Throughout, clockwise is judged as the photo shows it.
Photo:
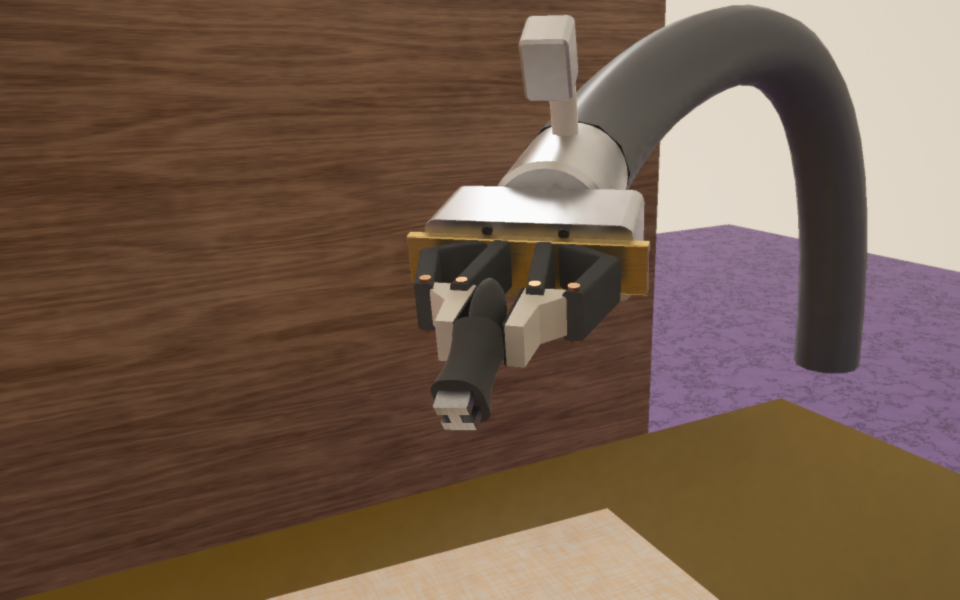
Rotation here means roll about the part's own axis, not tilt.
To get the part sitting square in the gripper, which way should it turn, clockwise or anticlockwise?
clockwise
